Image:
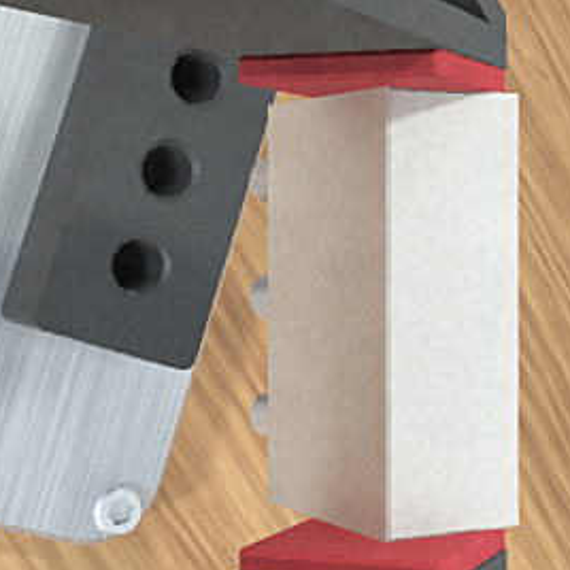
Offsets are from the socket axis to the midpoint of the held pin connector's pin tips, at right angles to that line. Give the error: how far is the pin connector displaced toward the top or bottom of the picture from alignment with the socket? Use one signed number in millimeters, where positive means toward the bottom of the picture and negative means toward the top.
+13.4 mm

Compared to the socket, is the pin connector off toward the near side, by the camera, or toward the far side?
Toward the near side, 0.9 mm.

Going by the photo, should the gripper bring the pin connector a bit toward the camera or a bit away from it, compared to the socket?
A bit away from the camera, 0.9 mm.

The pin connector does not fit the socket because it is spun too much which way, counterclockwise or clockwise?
counterclockwise
